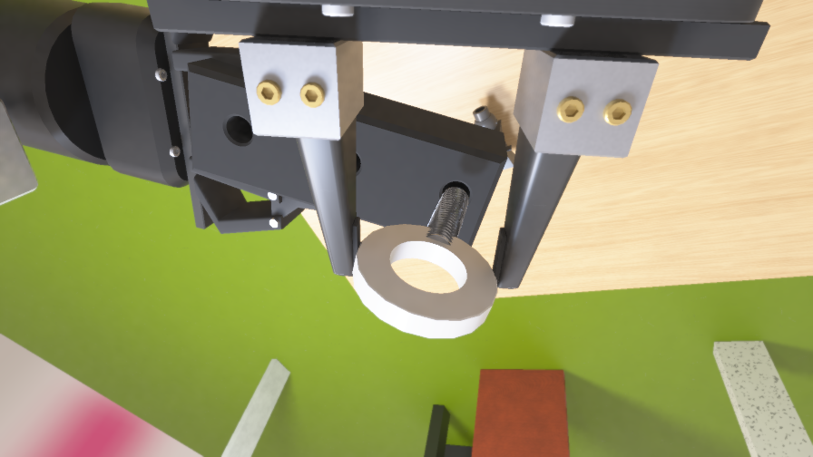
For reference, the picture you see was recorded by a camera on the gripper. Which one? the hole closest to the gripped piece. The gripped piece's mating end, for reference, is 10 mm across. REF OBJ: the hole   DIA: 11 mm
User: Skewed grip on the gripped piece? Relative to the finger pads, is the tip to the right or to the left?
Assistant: Right
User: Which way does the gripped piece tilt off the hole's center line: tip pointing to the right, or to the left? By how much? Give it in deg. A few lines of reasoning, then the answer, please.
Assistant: Tip at (455, 199)
50 mm back along its center line: (422, 281)
If it were straight, that would be at (443, 286)
The difference has a component of 21.5 px to the left
At about 4.03 px/mm, that's 21.5 / 4.03 = 5.3 mm
Its back end leans asin(5.3 / 50) = 6° that way, so its tip points to the right
Answer: Right, 6°
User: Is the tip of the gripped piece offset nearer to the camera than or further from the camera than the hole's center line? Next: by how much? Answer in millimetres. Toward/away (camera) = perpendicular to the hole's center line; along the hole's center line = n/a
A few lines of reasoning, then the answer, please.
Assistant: Tip at (455, 199), hole at (455, 195)
Gap along the axis ≈ 11.7 mm
Pushed straight in, it lands at (457, 185)
Its miss has a component of 9.5 px nearer to the camera
Scale that way ≈ 2.38 px/mm
Offset = 9.5 / 2.38 = 4.0 mm
Answer: Nearer, 4.0 mm
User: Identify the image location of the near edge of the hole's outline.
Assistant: (457, 182)
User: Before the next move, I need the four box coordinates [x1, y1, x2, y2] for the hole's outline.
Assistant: [441, 182, 470, 207]
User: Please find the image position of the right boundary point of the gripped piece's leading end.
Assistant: (468, 201)
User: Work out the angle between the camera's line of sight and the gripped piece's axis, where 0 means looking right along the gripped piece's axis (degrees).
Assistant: 26°
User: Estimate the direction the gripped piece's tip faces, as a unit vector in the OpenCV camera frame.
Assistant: [0.27, -0.47, 0.84]
